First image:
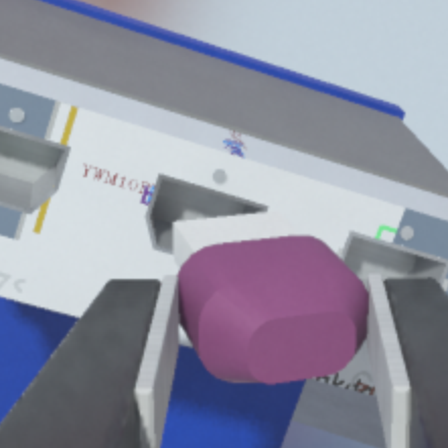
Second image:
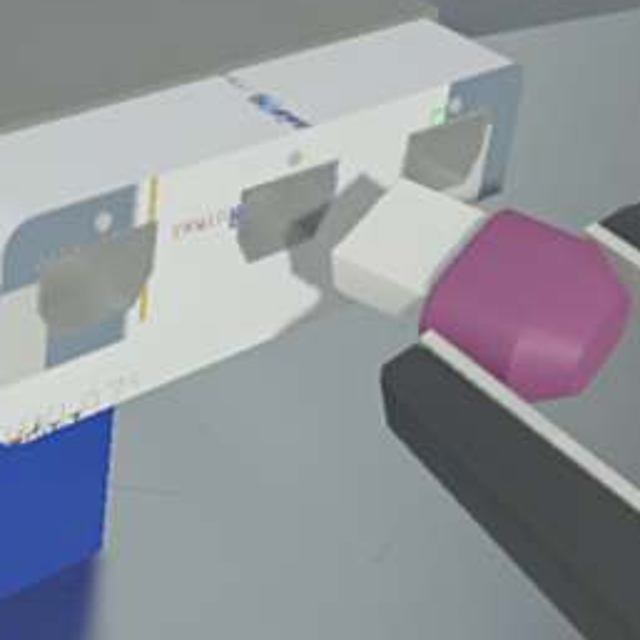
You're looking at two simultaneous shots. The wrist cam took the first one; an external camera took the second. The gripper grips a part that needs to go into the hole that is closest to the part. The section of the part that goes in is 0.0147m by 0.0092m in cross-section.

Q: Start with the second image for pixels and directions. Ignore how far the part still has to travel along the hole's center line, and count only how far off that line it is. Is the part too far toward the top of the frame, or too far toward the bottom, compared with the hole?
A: Too far toward the top

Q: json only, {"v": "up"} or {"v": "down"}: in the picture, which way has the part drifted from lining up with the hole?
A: {"v": "up"}

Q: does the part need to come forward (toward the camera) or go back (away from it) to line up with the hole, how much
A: forward, 1 mm

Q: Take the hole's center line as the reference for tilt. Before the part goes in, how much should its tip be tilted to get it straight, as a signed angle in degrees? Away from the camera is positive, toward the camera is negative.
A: +9°

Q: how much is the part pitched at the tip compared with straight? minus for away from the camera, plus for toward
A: +9°

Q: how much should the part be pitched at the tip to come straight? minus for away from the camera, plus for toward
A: -9°

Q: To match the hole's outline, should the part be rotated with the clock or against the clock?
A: with

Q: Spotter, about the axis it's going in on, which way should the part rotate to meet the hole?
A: Clockwise

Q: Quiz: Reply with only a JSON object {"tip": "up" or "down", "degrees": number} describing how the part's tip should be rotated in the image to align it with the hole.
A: {"tip": "up", "degrees": 7}

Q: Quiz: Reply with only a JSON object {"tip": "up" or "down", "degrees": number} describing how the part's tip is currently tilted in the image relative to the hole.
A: {"tip": "down", "degrees": 7}
